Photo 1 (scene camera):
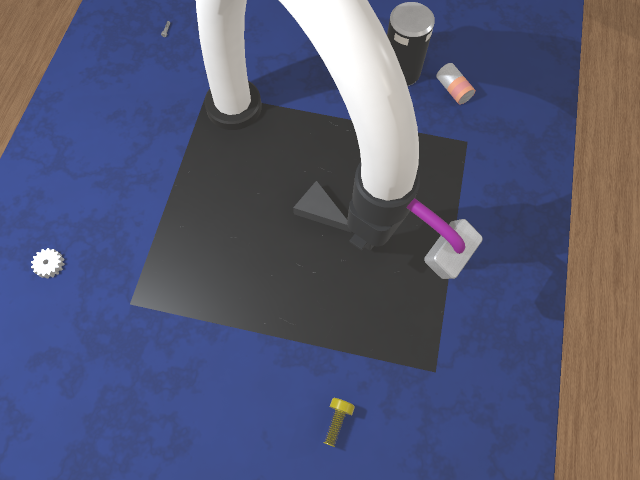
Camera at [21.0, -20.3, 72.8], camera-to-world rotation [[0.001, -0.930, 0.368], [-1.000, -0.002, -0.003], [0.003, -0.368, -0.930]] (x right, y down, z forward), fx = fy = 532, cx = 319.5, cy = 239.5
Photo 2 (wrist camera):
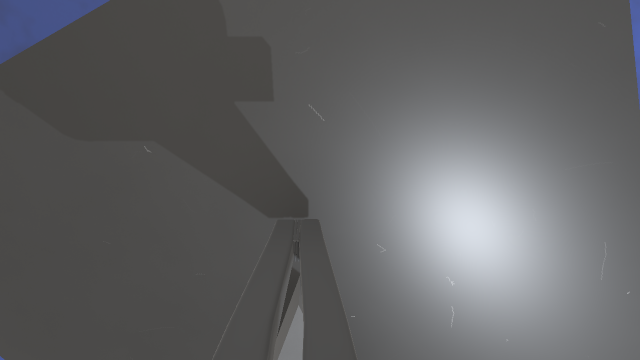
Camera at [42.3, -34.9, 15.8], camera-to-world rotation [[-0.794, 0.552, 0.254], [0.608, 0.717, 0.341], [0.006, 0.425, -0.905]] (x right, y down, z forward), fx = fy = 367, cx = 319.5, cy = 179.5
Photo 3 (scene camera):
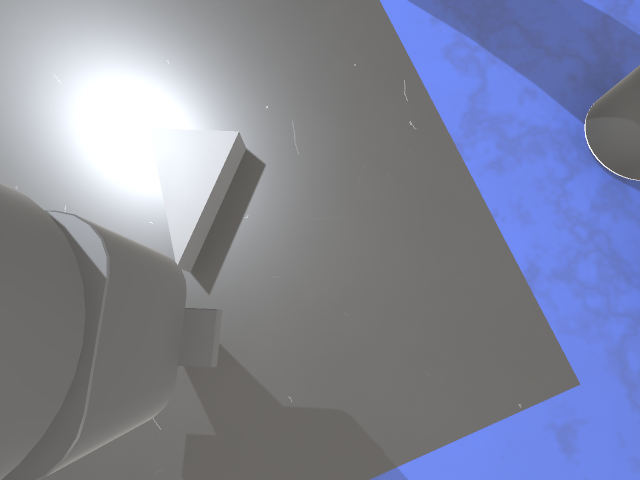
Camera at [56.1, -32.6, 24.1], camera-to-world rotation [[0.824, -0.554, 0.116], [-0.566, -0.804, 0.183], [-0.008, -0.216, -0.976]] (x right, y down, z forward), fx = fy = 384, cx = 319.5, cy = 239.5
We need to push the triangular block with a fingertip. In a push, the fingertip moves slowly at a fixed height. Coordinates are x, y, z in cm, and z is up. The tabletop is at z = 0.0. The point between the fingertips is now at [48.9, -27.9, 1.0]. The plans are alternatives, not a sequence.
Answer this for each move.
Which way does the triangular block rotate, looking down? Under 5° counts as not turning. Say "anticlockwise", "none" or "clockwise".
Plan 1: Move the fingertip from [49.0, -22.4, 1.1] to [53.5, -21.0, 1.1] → anticlockwise
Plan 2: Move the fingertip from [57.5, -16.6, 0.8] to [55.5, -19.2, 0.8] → none
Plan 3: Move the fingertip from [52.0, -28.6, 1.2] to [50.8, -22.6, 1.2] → clockwise
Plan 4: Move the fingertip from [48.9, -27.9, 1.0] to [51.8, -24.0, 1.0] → none
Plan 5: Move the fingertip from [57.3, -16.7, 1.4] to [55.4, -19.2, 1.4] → none
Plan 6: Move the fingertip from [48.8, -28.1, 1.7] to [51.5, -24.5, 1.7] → none
